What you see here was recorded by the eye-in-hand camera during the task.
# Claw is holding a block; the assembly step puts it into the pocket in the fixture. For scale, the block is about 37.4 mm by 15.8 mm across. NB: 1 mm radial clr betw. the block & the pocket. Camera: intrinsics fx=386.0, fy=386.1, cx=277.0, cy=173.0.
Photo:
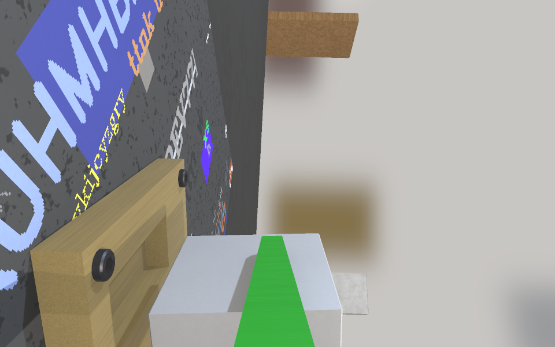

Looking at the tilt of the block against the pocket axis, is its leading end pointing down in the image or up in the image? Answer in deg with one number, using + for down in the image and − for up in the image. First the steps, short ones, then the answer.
Leading end at (173, 296)
30 mm back along its center line: (293, 293)
If it were straight, that would be at (293, 300)
The difference has a component of 6.7 px up in the image
At about 4.21 px/mm, that's 6.7 / 4.21 = 1.6 mm
Its back end leans asin(1.6 / 30) = 3° that way, so its leading end points down in the image
Answer: +3

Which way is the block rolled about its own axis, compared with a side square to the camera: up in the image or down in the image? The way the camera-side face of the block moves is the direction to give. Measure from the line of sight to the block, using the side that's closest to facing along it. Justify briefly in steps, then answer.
Across its leading end, its midline runs from (170, 267) to (175, 323)
Square to the camera, that would run from (175, 263) to (171, 330)
So it's rolled about 32° down in the image
Answer: Down

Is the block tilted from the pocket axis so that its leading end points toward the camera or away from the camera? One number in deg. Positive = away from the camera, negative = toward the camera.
-1

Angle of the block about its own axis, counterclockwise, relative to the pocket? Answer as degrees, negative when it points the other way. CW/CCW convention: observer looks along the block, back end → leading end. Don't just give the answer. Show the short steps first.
Across its leading end, its midline runs from (170, 267) to (175, 323)
Matched to the pocket, that would run from (170, 267) to (176, 323)
So it's rolled about 1° clockwise
Answer: -1

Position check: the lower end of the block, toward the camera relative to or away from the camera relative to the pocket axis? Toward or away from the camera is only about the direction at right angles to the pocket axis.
Toward

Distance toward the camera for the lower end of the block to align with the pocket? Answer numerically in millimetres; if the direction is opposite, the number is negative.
-3.4
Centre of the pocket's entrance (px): (145, 273)
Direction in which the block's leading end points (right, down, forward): [-1.00, 0.02, -0.02]
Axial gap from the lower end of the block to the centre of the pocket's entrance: 8.9 mm
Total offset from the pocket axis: 6.3 mm
